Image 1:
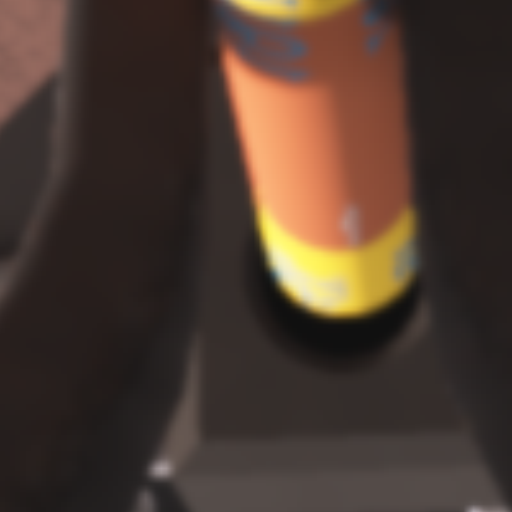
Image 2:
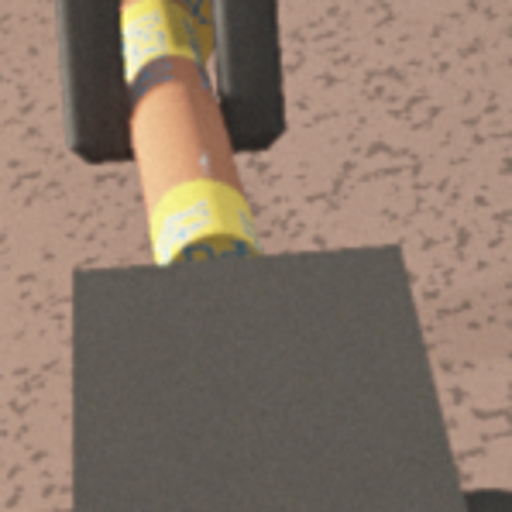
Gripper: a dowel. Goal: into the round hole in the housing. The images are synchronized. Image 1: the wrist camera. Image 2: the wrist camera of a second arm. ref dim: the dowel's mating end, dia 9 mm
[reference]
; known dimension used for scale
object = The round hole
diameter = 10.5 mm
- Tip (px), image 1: [345, 235]
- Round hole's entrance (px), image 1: [343, 266]
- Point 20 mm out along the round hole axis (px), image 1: [345, 213]
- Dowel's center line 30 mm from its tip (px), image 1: [313, 36]
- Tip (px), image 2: [215, 280]
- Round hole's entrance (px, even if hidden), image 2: [223, 362]
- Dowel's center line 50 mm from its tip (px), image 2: [164, 70]
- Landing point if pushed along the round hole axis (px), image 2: [224, 364]
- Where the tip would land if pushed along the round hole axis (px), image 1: [344, 263]
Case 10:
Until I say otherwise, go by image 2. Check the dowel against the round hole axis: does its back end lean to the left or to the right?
Left
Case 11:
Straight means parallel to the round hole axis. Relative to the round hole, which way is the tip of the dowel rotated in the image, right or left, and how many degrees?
Right, 3.5 degrees
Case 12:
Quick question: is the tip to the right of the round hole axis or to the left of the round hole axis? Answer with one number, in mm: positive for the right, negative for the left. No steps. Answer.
0.1
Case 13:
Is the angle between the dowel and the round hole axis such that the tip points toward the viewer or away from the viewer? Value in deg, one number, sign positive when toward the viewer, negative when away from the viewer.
9.6
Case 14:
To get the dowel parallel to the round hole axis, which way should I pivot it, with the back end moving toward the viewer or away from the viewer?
Toward
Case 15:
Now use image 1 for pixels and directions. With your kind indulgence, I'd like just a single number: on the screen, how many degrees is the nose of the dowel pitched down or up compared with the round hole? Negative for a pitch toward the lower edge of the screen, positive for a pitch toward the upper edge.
-9.6°
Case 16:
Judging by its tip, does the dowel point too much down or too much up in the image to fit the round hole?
down
